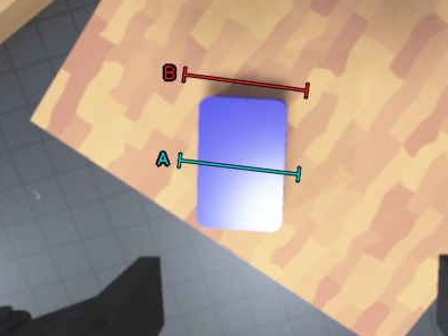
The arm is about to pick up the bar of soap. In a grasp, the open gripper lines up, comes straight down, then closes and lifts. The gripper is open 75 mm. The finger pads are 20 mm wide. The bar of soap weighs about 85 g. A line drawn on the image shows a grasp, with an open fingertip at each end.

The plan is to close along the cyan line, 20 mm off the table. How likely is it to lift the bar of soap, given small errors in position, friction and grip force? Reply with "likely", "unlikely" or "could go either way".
likely
